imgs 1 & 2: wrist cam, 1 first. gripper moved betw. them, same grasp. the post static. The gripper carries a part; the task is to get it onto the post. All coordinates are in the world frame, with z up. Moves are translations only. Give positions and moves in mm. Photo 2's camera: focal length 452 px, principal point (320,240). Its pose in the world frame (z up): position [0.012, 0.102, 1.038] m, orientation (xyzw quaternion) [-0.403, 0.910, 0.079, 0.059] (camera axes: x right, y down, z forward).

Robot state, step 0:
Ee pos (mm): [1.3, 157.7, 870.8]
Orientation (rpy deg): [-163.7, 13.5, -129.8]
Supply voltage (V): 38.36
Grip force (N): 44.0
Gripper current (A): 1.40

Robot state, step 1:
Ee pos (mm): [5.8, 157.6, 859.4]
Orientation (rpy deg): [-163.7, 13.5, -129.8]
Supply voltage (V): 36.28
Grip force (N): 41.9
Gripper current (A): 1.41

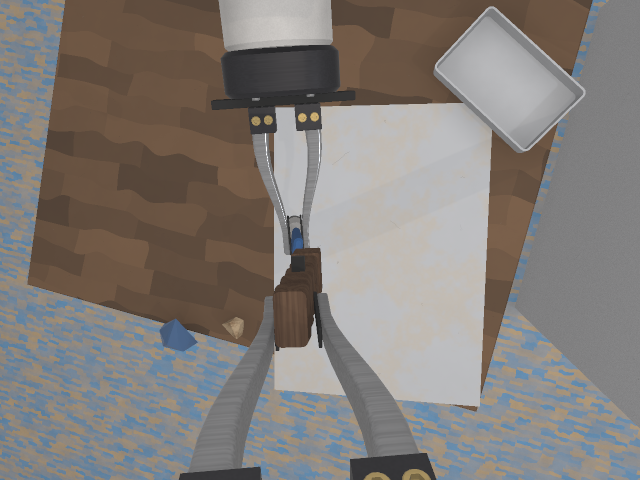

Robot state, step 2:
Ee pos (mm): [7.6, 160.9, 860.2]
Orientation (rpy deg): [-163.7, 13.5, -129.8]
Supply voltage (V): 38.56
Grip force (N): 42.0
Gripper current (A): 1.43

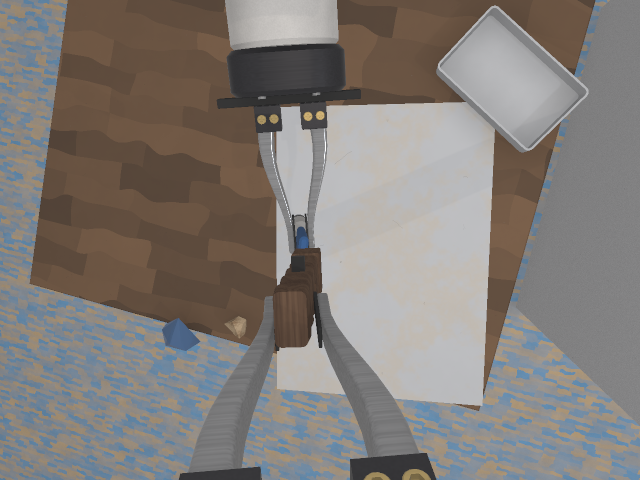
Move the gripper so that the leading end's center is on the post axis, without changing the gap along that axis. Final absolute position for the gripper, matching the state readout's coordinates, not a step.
[7.3, 161.2, 860.2]
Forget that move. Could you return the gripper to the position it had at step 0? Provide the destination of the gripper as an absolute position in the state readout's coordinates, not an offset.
[1.3, 157.7, 870.8]
